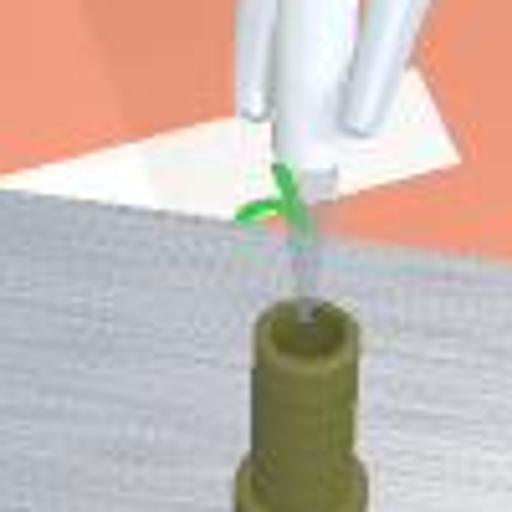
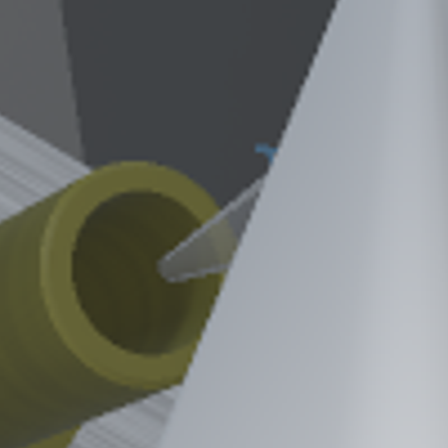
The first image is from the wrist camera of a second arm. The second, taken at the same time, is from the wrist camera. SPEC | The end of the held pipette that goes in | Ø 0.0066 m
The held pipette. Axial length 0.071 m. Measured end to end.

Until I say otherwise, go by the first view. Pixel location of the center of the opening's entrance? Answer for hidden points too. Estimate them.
x=306, y=332

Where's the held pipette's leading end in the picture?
x=303, y=318

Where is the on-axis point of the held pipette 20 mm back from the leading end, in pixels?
x=309, y=186

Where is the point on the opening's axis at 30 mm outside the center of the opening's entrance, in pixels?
x=314, y=131

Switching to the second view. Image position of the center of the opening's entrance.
x=146, y=272

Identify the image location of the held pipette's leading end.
x=169, y=269

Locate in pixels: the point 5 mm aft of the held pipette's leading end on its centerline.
x=209, y=250

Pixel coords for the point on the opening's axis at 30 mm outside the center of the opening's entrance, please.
x=408, y=147

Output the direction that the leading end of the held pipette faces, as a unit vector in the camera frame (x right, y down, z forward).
[-0.43, 0.39, 0.81]

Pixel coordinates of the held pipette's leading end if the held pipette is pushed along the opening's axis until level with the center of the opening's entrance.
x=152, y=277

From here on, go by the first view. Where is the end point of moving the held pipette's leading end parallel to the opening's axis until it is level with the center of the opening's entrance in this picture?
x=303, y=331

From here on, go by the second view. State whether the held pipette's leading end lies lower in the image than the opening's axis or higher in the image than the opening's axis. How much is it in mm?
0 mm

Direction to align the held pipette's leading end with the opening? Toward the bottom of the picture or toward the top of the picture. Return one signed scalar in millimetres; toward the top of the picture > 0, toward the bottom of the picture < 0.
0
